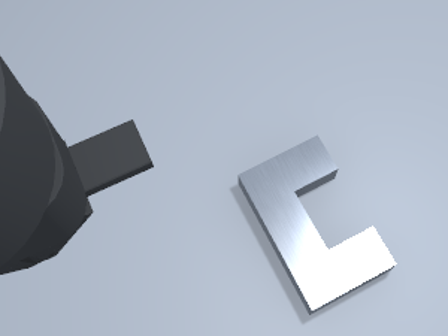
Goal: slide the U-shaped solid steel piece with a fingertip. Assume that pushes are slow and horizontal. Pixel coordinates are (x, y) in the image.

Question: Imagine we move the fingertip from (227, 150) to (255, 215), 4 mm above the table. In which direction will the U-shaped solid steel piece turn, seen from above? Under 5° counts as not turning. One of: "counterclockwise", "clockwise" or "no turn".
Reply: counterclockwise
